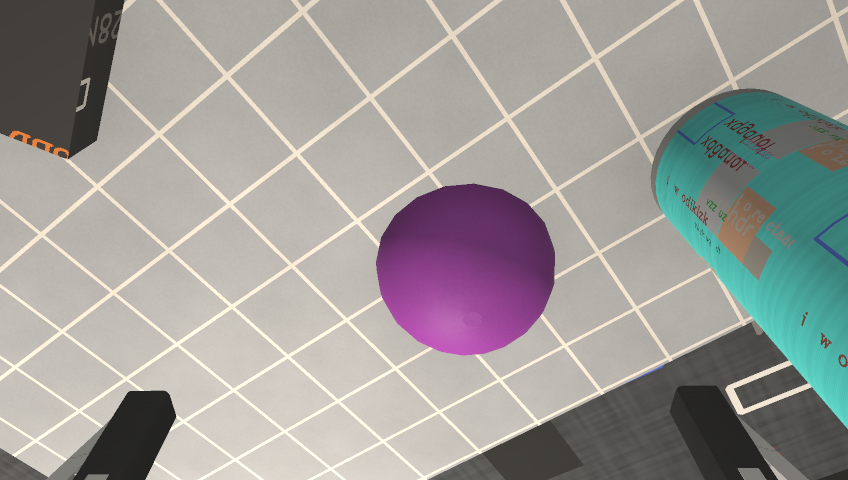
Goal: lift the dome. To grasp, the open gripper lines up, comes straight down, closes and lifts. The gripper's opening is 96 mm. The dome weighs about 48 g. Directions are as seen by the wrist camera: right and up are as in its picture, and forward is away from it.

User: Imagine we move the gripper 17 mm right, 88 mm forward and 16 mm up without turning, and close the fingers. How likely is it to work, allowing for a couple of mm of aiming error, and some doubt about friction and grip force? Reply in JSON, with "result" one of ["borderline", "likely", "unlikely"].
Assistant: {"result": "borderline"}
